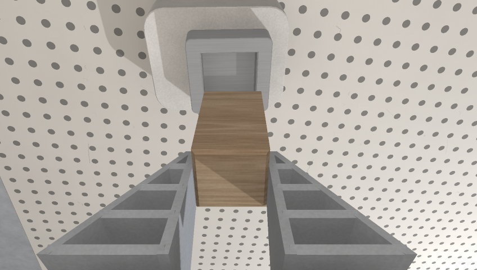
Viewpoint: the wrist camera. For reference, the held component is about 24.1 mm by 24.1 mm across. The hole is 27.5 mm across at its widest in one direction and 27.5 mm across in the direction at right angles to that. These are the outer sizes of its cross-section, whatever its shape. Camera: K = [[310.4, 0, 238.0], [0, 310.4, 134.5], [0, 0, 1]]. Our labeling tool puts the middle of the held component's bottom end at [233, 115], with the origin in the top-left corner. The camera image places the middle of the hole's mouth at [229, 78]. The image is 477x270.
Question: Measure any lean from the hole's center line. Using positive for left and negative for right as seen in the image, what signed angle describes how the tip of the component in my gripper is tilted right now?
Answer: -3°

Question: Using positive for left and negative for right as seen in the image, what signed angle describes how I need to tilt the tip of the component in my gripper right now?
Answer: 3°

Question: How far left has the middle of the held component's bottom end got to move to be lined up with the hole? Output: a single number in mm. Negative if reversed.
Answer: 0.2

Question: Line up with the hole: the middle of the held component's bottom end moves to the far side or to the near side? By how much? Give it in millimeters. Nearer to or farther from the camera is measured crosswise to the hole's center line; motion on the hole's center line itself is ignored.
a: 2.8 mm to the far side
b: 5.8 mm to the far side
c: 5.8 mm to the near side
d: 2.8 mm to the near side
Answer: d

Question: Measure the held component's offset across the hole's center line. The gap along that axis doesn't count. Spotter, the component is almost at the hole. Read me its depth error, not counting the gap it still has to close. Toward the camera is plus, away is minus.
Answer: -2.8 mm

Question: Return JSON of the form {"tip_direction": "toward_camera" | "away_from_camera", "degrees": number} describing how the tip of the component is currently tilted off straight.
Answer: {"tip_direction": "away_from_camera", "degrees": 6}

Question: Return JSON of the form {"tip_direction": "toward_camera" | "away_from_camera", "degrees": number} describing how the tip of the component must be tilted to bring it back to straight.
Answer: {"tip_direction": "toward_camera", "degrees": 6}

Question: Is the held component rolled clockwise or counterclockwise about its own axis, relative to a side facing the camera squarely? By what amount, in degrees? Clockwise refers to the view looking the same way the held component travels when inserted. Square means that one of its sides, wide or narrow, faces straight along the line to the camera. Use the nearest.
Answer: Counterclockwise, 2 degrees

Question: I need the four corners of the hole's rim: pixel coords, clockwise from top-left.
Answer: [201, 54], [257, 52], [255, 100], [204, 102]

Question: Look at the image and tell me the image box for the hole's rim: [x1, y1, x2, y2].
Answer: [201, 52, 257, 102]

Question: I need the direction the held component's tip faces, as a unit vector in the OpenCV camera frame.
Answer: [0.00, -0.53, 0.85]

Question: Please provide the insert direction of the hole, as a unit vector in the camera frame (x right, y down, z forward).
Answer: [-0.06, -0.61, 0.79]

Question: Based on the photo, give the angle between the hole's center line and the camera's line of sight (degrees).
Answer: 28 degrees

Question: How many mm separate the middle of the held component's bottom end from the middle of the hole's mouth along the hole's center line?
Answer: 29.2 mm

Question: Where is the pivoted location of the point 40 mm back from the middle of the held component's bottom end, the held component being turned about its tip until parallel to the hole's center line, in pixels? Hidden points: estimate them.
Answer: [238, 180]

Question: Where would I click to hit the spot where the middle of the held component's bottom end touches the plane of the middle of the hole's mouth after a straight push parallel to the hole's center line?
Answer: [230, 83]

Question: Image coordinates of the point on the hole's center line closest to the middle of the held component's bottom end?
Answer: [232, 109]
